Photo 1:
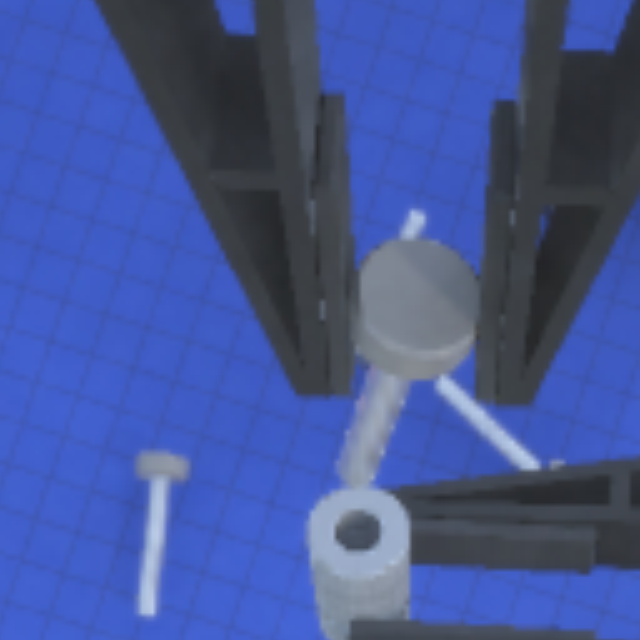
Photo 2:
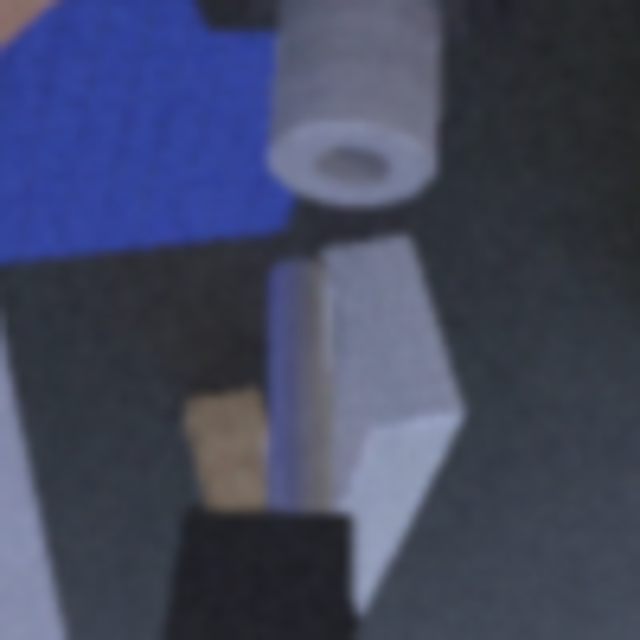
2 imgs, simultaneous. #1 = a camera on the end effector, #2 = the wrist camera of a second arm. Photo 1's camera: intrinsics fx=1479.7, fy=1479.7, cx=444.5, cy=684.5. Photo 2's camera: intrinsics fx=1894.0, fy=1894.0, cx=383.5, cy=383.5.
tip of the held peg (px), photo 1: (356, 468)
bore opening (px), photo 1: (358, 529)
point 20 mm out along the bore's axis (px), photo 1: (350, 433)
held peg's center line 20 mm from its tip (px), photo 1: (390, 377)
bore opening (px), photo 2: (350, 169)
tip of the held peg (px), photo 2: (299, 278)
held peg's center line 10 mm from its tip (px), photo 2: (300, 408)
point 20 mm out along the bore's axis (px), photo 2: (332, 452)
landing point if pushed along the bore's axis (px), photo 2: (307, 167)
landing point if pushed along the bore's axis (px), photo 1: (359, 506)
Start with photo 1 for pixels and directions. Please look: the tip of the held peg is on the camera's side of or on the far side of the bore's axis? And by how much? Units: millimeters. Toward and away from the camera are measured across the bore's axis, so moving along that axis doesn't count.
2.8 mm to the far side
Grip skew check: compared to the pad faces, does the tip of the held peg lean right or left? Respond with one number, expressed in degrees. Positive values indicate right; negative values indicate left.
-11
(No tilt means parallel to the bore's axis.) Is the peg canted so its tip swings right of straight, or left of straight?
Left
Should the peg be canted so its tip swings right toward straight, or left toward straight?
Right
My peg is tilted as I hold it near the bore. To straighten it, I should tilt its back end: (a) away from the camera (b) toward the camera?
a
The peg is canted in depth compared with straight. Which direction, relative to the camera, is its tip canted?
Away from the camera
